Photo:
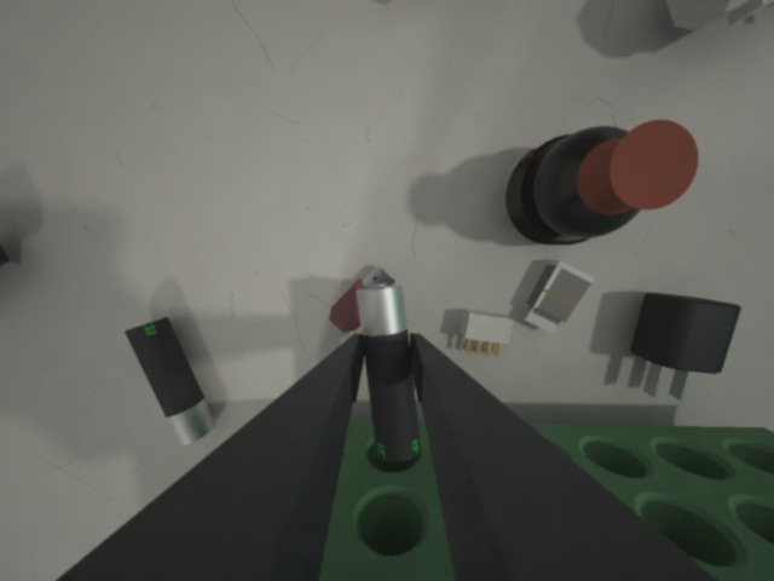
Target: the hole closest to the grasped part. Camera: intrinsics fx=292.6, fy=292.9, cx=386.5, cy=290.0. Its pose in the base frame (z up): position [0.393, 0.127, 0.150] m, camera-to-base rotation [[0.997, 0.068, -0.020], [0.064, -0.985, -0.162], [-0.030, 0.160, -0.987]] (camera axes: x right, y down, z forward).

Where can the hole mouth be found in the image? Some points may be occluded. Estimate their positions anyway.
[392, 450]
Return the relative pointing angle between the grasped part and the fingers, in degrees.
96
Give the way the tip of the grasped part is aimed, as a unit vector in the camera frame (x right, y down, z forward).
[0.12, 0.99, 0.05]
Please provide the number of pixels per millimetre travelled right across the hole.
2.4
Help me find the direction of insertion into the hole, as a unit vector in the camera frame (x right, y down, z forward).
[0.00, 0.99, 0.16]
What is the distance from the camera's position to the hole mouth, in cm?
13.7 cm
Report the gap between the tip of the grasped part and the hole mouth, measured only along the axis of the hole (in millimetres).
2.6
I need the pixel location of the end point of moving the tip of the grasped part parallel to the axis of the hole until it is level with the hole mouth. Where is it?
[398, 453]
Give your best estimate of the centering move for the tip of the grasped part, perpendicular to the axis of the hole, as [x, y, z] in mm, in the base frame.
[-2.5, -0.2, -1.8]
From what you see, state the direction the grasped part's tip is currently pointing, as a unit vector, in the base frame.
[0.18, -0.98, 0.10]
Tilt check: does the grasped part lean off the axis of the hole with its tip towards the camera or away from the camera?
Towards
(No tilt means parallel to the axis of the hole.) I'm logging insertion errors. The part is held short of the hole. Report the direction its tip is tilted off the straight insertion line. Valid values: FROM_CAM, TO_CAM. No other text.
TO_CAM
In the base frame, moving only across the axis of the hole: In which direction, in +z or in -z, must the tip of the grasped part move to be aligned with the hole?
-z
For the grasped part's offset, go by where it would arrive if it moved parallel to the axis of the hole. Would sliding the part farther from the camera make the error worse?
No
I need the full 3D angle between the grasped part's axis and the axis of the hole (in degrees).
9
